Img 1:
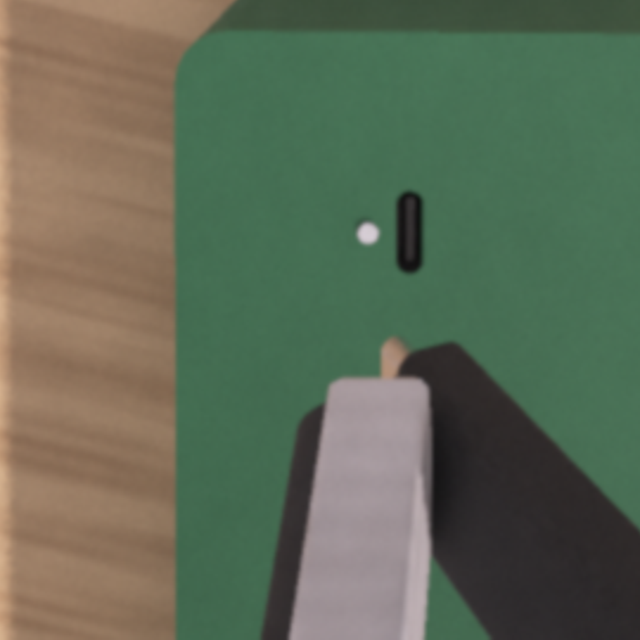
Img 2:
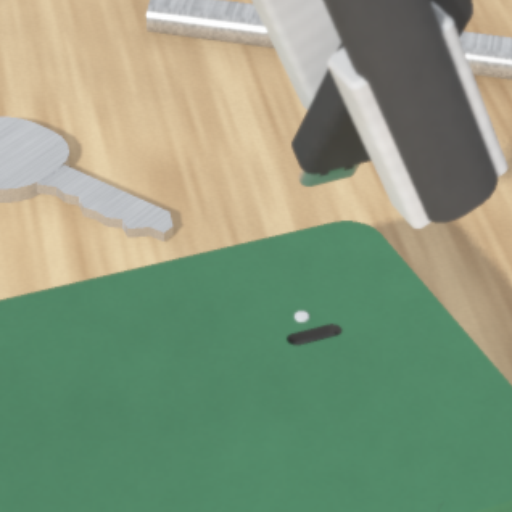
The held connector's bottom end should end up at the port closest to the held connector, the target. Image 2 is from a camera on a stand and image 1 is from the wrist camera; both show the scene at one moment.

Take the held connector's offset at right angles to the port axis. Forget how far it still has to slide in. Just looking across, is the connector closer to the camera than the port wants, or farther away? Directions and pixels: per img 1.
farther away
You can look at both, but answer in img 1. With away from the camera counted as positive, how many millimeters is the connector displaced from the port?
1 mm
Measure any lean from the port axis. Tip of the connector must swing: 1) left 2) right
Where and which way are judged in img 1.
2
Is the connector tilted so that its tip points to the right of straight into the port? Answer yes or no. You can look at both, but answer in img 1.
no
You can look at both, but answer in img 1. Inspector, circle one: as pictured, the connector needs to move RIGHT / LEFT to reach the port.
Left
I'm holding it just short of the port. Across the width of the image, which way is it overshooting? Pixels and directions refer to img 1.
To the right.
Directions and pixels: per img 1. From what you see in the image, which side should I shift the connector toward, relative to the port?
The left
